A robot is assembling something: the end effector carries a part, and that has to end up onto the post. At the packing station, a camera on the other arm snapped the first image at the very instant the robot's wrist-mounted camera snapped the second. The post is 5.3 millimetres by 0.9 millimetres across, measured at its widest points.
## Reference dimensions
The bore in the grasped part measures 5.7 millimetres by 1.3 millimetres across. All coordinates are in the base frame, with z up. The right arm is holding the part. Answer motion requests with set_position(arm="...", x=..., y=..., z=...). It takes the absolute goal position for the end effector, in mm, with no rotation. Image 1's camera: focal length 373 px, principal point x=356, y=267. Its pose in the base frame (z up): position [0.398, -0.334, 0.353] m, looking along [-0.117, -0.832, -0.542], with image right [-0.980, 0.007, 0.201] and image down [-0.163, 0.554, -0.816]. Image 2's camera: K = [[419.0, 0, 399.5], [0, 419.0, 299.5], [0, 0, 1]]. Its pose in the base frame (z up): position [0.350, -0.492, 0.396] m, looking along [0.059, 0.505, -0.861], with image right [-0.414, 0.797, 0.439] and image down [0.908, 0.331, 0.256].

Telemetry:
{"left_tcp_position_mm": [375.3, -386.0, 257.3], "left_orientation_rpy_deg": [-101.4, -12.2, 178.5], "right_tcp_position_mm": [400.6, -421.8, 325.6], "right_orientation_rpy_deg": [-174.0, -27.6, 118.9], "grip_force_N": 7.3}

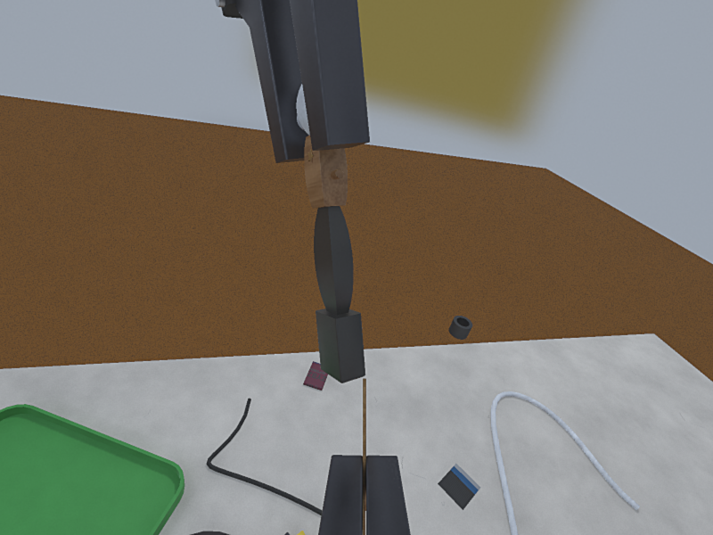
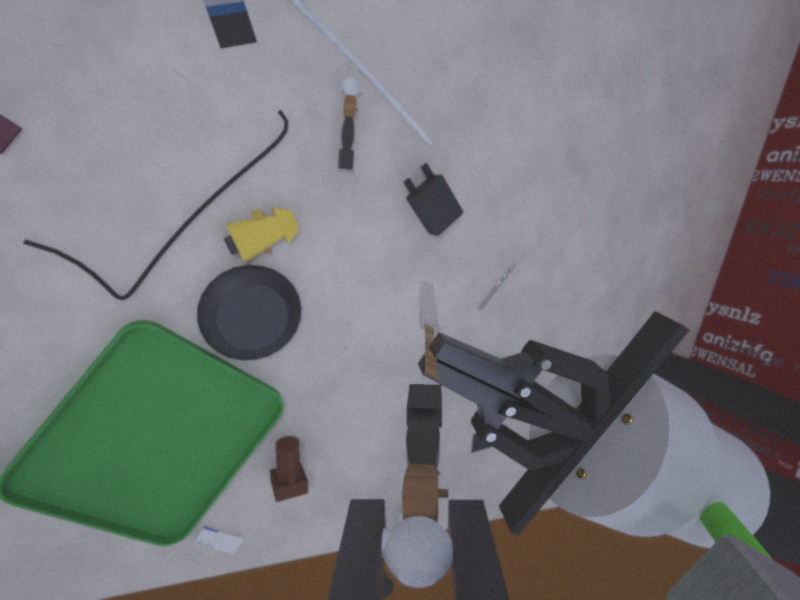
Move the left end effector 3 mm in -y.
set_position(arm="left", x=375.3, y=-389.0, z=257.3)
